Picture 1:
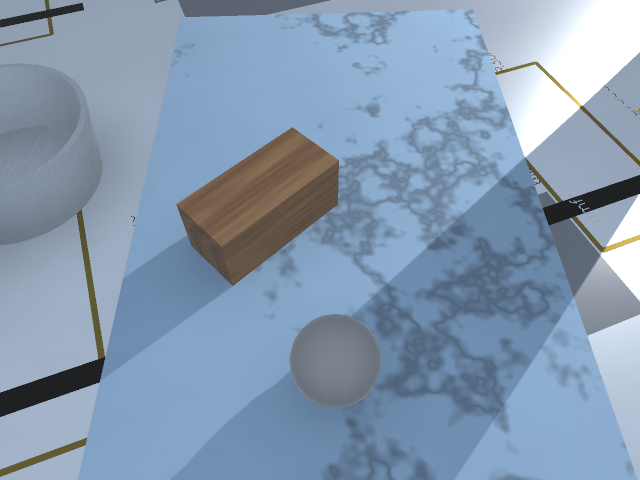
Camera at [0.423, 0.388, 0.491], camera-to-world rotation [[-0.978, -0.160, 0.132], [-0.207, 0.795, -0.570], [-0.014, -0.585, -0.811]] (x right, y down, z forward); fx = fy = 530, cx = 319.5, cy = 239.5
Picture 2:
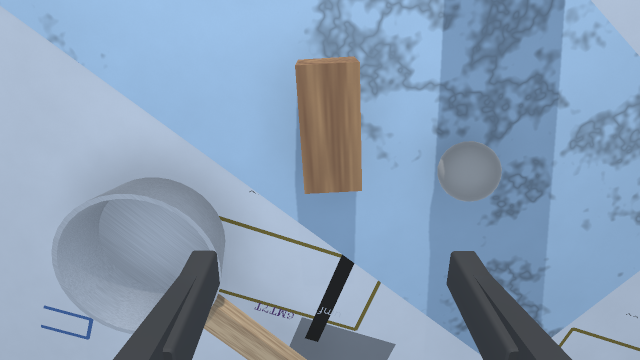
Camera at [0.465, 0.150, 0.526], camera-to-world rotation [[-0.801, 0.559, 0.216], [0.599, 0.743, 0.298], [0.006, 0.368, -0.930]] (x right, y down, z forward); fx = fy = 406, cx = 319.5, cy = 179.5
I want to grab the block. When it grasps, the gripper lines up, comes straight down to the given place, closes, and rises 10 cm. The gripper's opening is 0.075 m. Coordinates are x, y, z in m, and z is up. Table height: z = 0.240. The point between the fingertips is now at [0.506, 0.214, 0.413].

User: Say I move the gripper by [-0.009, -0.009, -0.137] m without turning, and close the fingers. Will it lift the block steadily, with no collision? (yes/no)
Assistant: yes
